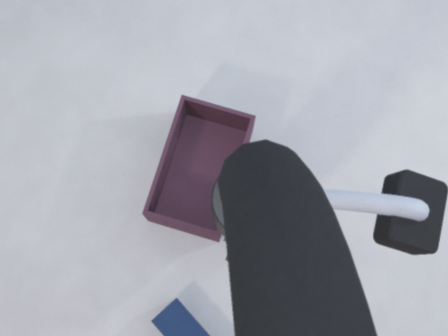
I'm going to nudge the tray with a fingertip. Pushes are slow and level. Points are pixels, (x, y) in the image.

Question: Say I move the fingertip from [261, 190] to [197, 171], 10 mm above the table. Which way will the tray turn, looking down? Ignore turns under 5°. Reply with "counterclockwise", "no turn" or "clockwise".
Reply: no turn
